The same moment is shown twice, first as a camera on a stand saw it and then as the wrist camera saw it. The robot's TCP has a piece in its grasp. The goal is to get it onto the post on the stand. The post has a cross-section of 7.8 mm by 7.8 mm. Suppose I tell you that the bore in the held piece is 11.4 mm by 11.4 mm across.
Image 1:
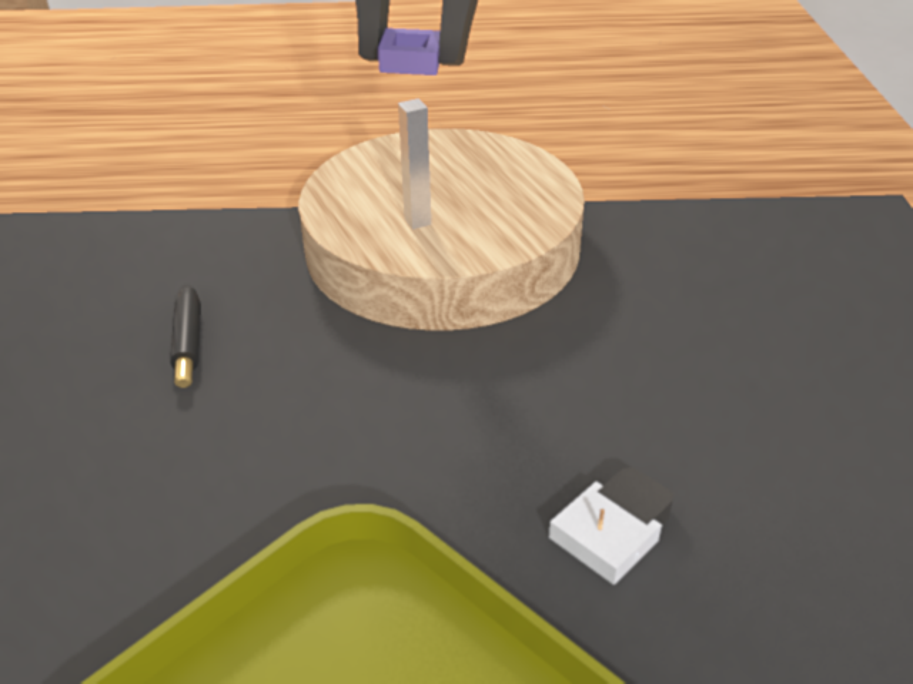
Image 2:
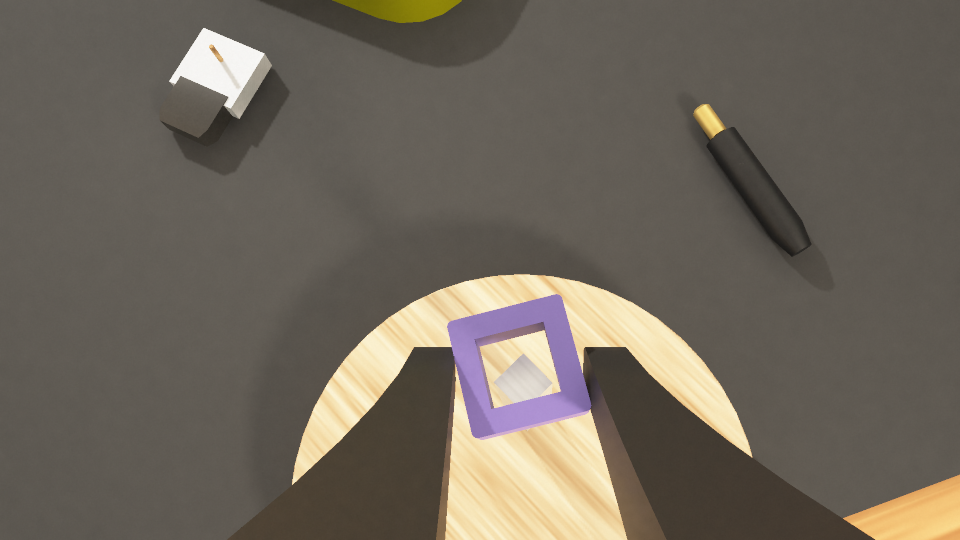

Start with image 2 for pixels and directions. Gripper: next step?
Turn the piece 30° anticlockwise, as seen from its top. Then push it straight on.

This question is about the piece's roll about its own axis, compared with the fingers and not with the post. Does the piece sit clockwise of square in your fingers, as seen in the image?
No

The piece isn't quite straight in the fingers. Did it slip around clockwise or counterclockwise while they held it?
It slipped around counterclockwise, 13 degrees.
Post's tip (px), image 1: (412,105)
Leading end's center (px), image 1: (411,63)
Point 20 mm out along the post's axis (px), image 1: (410,49)
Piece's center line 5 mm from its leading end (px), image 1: (411,48)
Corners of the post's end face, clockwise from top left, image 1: (397,103), (418,98), (427,107), (406,112)
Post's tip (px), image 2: (523,382)
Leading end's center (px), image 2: (520,371)
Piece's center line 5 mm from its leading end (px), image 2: (518,367)
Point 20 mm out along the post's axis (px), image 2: (520,365)
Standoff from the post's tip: 15.3 mm
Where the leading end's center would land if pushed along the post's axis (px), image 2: (522,383)
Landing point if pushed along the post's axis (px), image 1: (413,105)
